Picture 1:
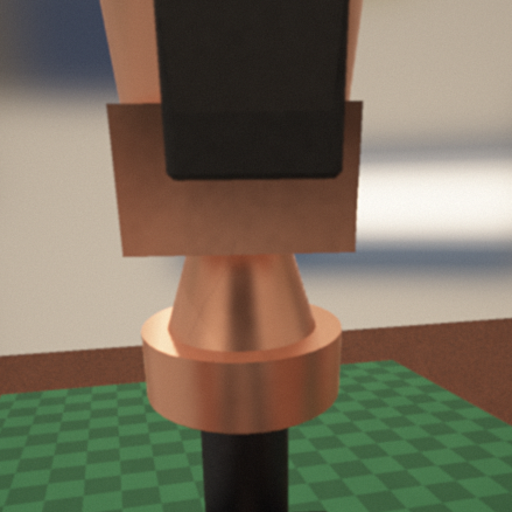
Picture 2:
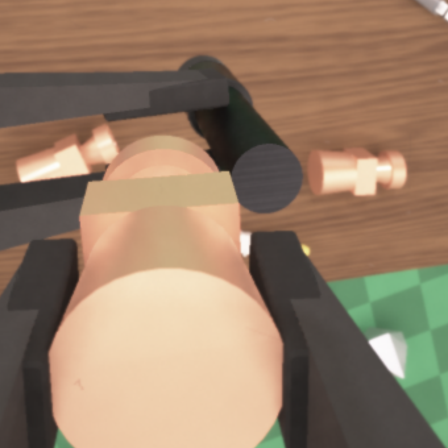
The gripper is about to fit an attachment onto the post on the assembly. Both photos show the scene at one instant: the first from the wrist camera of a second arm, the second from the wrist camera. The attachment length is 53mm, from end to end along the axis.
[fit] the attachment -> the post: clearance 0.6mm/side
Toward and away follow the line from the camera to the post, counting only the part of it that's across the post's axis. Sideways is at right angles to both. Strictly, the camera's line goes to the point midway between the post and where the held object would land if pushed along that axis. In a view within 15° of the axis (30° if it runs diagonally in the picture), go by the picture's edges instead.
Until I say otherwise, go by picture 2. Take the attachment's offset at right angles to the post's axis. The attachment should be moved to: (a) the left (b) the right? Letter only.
b

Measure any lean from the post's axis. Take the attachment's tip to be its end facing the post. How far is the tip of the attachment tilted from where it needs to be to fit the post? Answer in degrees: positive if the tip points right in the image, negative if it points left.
+4°
